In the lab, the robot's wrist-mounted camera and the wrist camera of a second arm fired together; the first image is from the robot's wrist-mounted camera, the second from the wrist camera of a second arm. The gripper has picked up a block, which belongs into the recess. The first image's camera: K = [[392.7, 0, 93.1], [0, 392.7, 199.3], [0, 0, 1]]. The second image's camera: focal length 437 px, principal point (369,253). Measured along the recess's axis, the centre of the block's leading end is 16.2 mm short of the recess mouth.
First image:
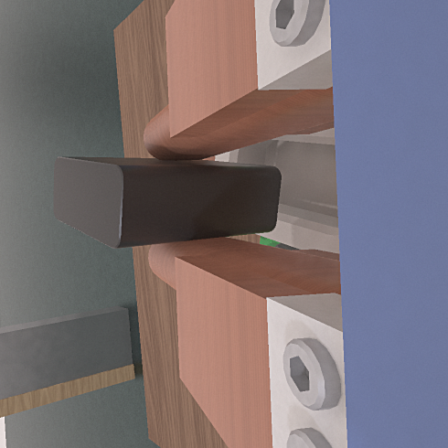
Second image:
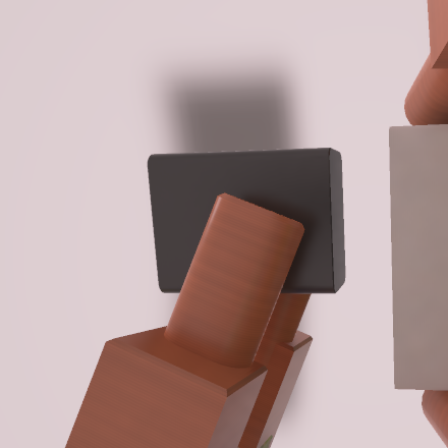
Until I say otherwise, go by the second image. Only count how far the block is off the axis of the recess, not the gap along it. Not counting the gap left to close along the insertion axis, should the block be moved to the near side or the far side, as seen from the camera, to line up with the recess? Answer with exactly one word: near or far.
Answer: near

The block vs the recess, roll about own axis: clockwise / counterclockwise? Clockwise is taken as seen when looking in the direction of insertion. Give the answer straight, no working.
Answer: Counterclockwise

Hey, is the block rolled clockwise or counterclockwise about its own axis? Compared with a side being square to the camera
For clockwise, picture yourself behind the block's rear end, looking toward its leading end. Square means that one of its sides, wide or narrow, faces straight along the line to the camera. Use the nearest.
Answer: Clockwise

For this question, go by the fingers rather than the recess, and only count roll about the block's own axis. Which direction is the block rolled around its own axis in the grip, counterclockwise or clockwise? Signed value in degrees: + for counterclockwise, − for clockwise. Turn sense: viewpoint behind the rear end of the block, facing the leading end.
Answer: -10

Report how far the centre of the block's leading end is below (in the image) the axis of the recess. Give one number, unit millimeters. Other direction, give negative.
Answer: -8.2

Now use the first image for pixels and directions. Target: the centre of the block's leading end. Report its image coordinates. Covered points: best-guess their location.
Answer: (225,191)

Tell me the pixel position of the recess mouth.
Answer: (284,178)

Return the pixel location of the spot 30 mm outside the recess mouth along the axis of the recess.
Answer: (211,179)

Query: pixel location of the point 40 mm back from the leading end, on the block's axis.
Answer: (112,195)

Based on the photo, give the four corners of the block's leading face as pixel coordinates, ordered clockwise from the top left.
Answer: (186,158), (283,166), (276,234), (182,210)

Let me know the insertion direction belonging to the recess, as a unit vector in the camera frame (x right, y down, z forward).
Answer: [0.89, -0.03, 0.46]

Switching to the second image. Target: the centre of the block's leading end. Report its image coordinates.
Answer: (338,220)

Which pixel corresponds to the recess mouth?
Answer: (396,250)

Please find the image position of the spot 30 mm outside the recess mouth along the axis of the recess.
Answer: (285,251)

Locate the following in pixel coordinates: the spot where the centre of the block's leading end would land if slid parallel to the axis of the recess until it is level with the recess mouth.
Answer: (397,219)

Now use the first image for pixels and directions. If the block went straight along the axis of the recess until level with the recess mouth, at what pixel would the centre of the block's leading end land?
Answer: (261,190)
